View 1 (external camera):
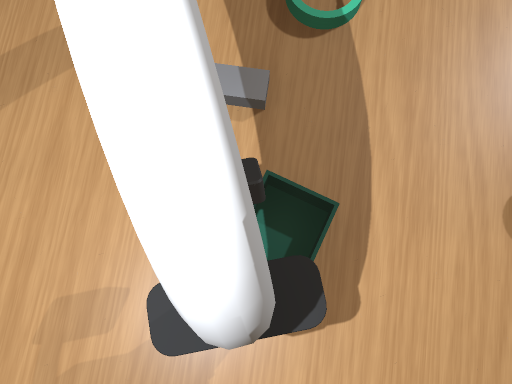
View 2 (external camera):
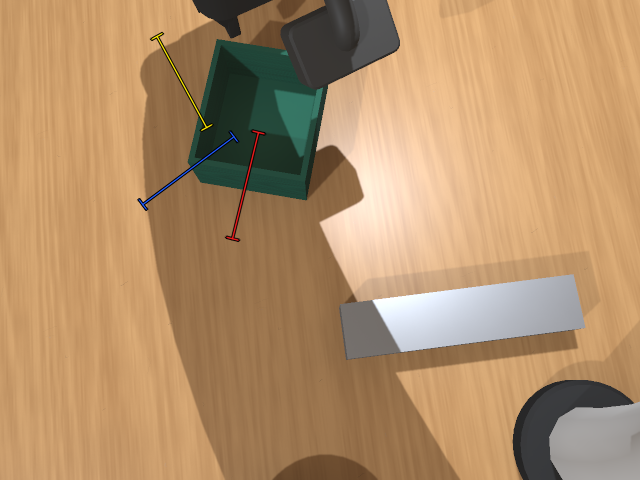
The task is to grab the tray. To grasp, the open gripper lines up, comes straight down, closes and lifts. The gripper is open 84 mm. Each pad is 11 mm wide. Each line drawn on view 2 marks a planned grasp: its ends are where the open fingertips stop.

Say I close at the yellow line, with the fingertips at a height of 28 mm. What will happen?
A finger hits the tray on the way in.
